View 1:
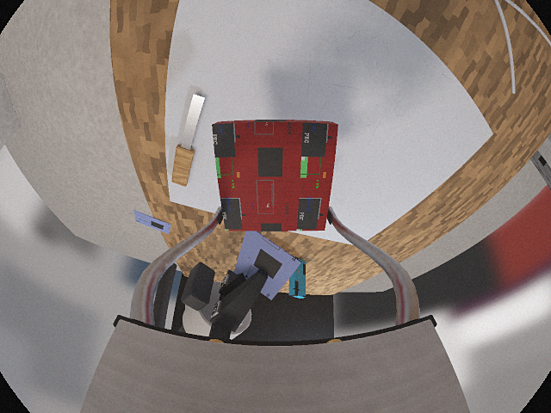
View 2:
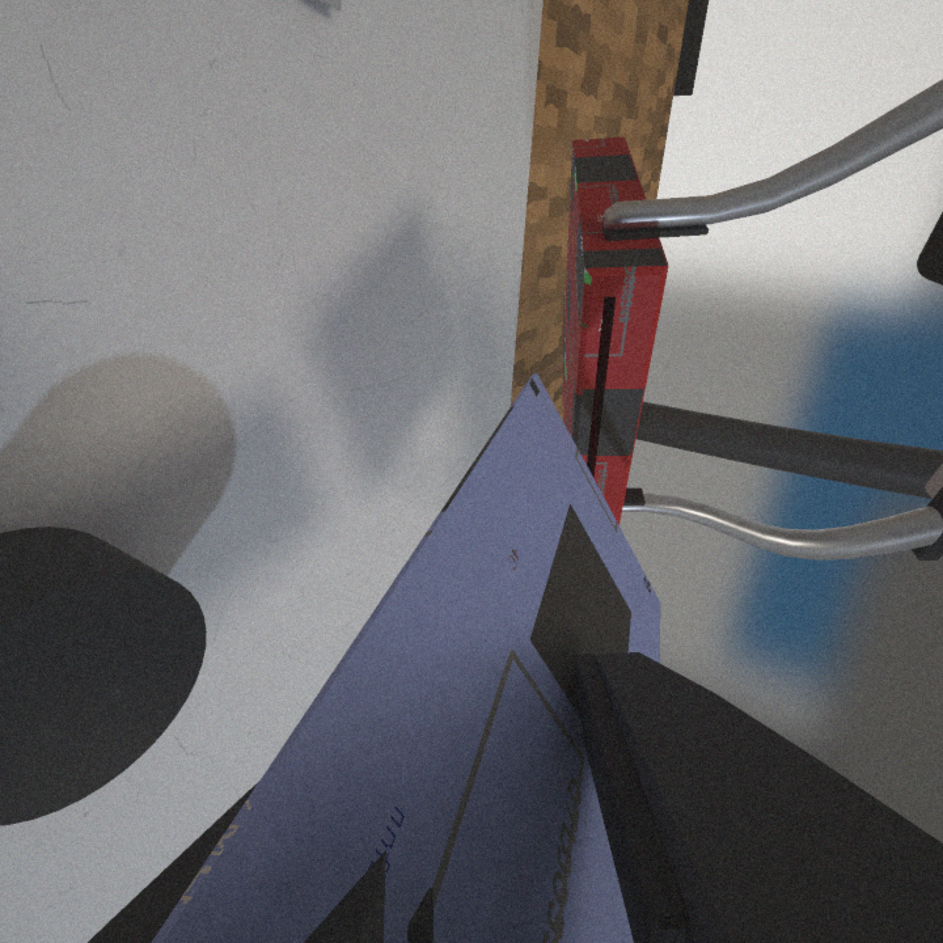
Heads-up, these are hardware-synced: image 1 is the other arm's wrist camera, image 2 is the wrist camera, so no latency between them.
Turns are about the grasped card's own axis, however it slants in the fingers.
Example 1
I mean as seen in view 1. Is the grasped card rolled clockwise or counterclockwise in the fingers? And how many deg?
clockwise, 26 degrees

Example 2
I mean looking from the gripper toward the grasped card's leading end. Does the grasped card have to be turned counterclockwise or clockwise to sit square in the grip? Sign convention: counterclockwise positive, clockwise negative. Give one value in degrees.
-26

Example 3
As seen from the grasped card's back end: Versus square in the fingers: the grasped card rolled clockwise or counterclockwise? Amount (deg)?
counterclockwise, 26 degrees

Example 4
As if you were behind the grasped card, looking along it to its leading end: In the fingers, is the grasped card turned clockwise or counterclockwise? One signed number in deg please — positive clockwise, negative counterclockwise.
-26
